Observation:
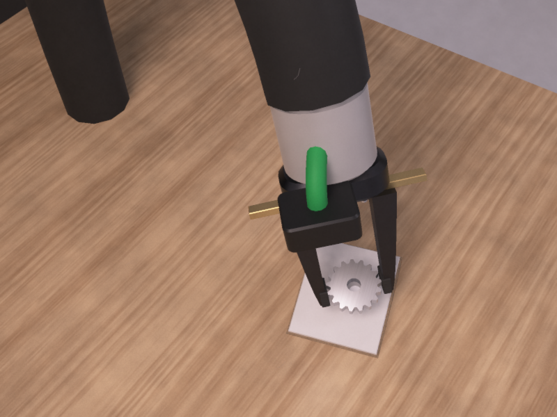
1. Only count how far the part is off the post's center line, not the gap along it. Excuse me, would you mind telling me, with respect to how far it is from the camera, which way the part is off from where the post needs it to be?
Too far from the camera
